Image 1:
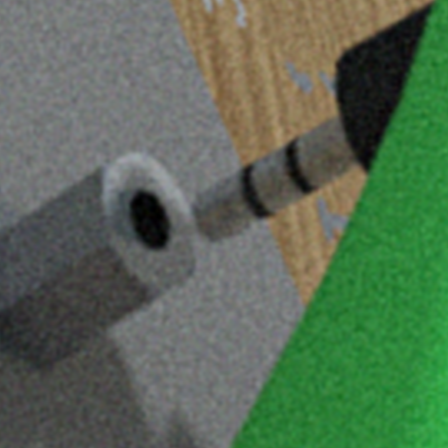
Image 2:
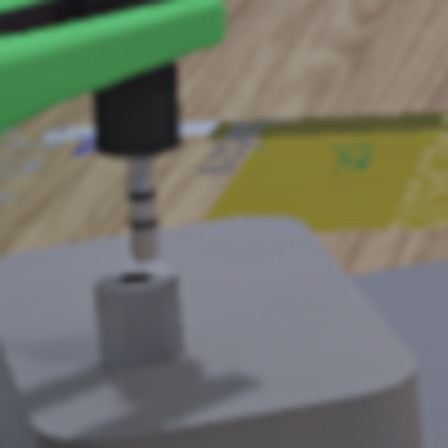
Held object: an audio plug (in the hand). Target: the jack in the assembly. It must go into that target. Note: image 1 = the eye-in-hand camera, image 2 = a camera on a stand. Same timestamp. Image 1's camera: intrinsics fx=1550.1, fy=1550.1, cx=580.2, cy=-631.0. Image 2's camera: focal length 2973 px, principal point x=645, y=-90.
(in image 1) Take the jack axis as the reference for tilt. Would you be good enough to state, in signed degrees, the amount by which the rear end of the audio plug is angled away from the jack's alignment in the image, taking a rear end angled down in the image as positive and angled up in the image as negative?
+3°

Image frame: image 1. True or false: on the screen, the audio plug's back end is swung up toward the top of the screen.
False

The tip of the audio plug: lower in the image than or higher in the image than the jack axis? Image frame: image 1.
Lower

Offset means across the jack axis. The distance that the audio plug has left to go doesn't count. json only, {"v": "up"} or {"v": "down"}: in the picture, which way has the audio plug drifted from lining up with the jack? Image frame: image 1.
{"v": "down"}

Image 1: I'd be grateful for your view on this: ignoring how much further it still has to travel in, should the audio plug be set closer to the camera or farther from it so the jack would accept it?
closer

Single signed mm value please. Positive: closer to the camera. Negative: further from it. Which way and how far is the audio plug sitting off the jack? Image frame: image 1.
-1.2
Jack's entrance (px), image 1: x=149, y=220
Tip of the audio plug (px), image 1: x=203, y=221
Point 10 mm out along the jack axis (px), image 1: x=268, y=143
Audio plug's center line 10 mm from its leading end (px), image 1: x=328, y=151
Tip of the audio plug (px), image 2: x=145, y=258
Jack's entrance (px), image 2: x=135, y=278
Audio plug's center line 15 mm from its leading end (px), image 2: x=138, y=137
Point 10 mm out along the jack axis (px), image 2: x=126, y=197
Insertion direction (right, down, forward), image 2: [0.06, 0.98, 0.19]
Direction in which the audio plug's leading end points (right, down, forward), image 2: [0.02, 0.97, 0.24]
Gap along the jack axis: 2.8 mm
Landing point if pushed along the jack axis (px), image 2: x=148, y=280
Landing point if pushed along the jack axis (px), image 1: x=171, y=242

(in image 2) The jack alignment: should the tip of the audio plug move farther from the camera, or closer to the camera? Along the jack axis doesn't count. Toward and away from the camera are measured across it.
Farther

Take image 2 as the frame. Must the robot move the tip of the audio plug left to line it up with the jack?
Yes

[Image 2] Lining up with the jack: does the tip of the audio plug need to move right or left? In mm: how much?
1.5 mm left
